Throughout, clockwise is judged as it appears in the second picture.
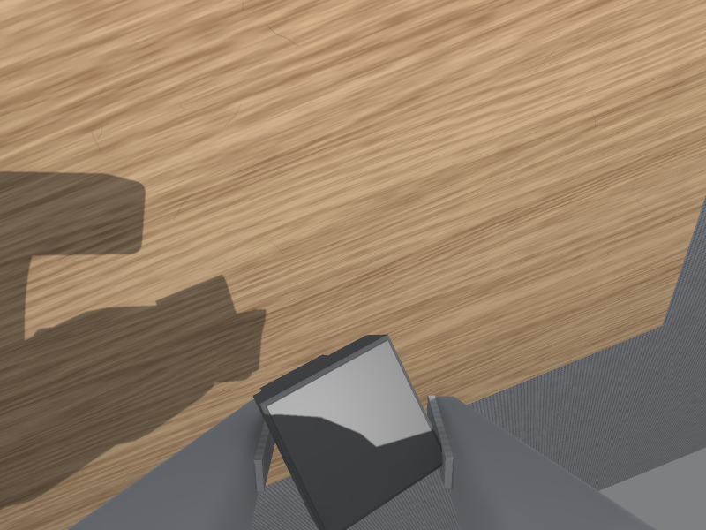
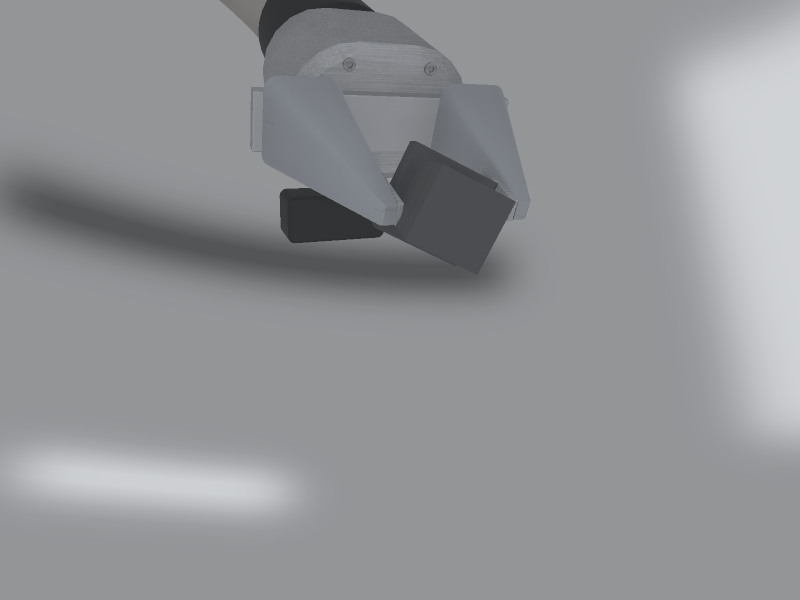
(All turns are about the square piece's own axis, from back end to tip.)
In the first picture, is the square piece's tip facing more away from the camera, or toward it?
Away

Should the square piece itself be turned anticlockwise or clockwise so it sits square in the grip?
Anticlockwise

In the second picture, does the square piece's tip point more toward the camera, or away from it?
Toward
